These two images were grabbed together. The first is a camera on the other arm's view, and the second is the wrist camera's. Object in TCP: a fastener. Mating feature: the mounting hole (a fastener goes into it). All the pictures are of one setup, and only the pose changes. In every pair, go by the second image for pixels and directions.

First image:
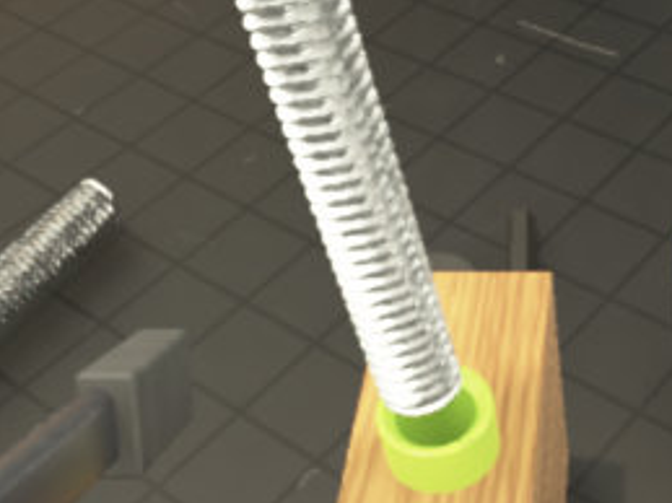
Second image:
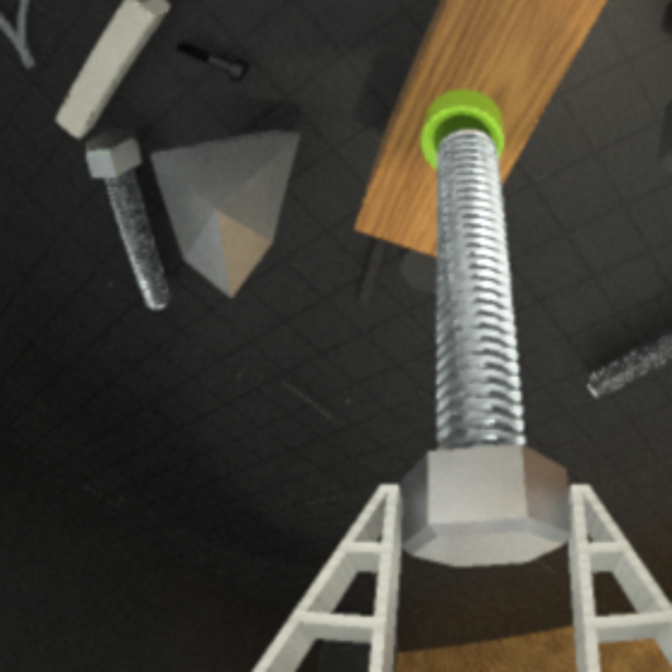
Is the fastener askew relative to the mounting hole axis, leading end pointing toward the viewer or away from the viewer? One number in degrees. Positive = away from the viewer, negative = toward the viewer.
-9.6

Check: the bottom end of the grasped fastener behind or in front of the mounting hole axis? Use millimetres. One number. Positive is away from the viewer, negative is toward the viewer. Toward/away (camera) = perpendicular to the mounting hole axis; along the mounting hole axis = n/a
-2.4
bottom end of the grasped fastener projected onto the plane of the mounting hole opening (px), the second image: (468, 136)

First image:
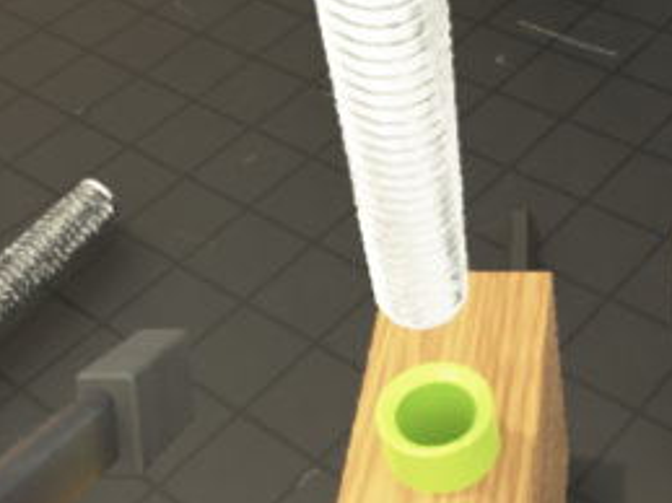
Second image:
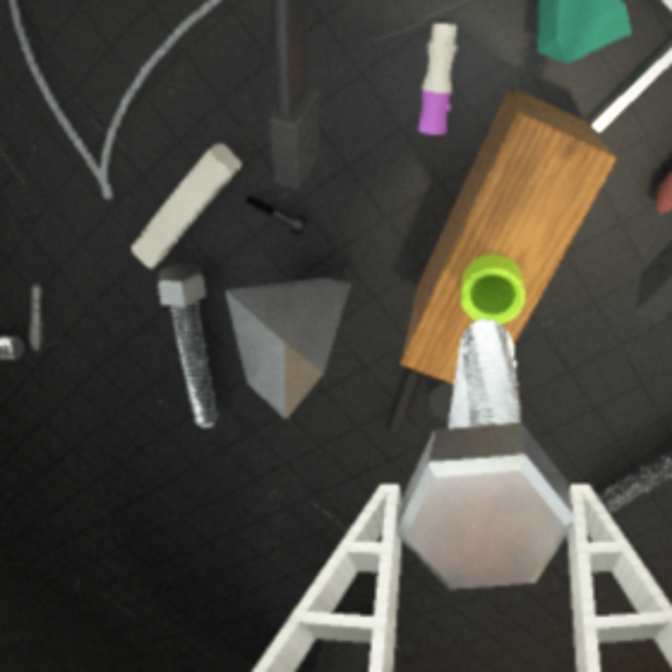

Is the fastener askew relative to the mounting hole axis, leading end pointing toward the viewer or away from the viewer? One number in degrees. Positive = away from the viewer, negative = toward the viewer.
15.1

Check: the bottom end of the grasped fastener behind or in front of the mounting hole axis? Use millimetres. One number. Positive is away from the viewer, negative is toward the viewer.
-0.5
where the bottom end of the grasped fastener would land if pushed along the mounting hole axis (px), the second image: (486, 296)

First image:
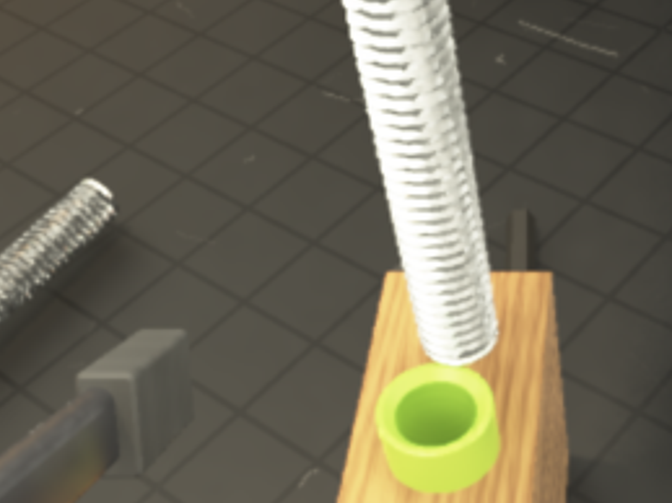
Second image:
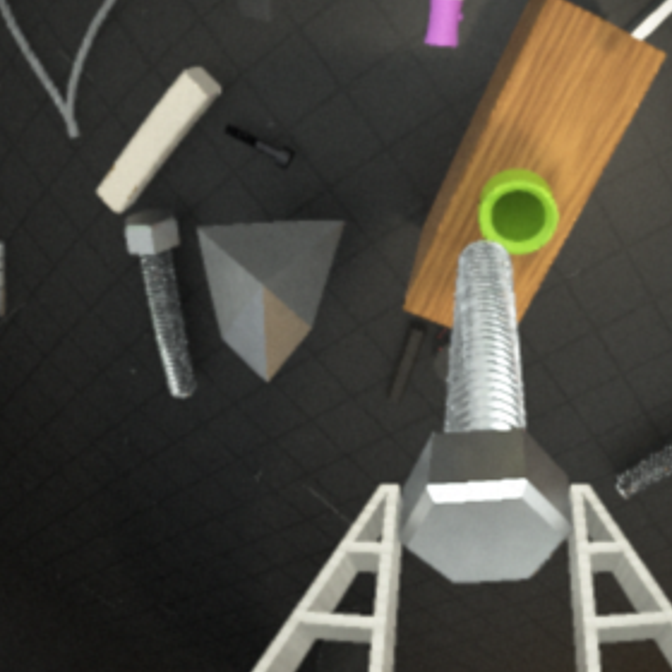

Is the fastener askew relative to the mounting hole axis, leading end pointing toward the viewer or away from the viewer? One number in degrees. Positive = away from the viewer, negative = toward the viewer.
0.0

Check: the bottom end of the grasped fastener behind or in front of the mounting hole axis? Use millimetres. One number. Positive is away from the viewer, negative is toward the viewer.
12.7
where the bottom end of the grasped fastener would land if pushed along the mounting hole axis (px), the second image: (484, 260)
